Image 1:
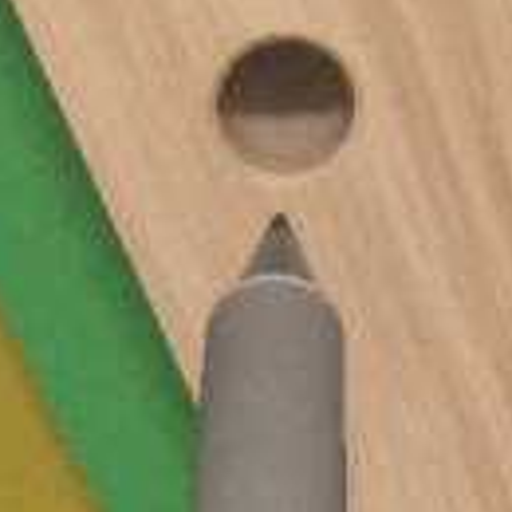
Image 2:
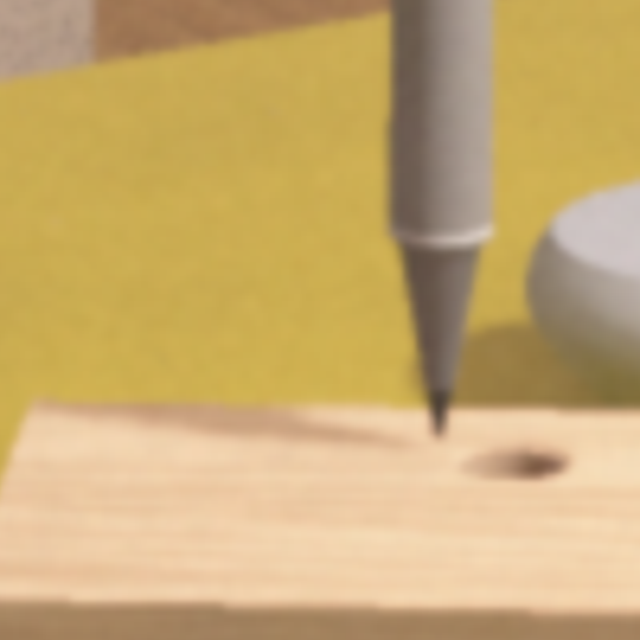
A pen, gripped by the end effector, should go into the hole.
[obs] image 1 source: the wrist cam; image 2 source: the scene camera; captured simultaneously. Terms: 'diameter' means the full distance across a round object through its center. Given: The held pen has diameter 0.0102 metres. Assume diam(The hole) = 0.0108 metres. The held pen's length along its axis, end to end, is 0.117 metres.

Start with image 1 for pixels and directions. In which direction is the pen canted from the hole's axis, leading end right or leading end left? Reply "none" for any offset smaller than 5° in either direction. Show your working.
Leading end at (279,218)
30 mm back along its center line: (272,397)
If it were straight, that would be at (280,395)
The difference has a component of 7.7 px left
At about 14.27 px/mm, that's 7.7 / 14.27 = 0.5 mm
Its back end leans asin(0.5 / 30) = 1° that way, so its leading end points right
=> none

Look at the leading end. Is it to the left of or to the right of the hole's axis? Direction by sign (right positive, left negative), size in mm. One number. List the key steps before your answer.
Leading end at (279,218), hole at (285,112)
Gap along the axis ≈ 1.3 mm
Pushed straight in, it lands at (279,211)
Its miss has a component of 6.8 px left
Scale that way ≈ 12.66 px/mm
Offset = 6.8 / 12.66 = 0.5 mm
=> -0.5

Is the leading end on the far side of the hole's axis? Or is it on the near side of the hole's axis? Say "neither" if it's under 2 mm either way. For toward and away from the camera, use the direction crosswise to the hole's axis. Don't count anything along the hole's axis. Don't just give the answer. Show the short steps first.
Image 1: leading end at (279,218), hole at (285,112)
Image 2: leading end at (438,436), hole at (511,461)
Let g be the gap along the axis, d the offset away from image 1's camera, and s the offset to the right in image 1
s ≈ -0.5 mm
In image 1 it looks 8.0 mm out along the axis: 0.36 g + 0.93 d = 8.0
In image 2 it looks 2.5 mm out along the axis: 0.95 g + 0.13 d - 0.29 s = 2.5
Solving: g = 1.4 mm, d = 8.1 mm
=> far side

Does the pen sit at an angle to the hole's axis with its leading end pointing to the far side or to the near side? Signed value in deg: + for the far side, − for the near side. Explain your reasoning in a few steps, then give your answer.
If it were straight, the pen would be seen about 23° from end-on
It's seen about 24° from end-on
Its back end leans 24 - 23 = 1° to the far side, so its leading end points to the near side
=> -1
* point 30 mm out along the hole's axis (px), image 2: (512,170)
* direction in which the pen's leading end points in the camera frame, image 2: [-0.01, 0.96, 0.27]
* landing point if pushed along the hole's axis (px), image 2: (438,448)

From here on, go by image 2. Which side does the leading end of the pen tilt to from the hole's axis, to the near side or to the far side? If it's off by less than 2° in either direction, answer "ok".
ok

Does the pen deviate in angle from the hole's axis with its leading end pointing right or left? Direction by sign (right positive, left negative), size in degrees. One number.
0
